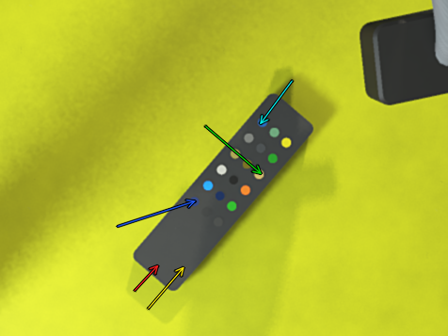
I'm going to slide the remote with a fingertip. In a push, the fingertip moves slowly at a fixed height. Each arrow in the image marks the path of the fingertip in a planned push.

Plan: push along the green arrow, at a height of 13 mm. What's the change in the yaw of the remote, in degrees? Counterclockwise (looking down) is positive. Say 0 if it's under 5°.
-25
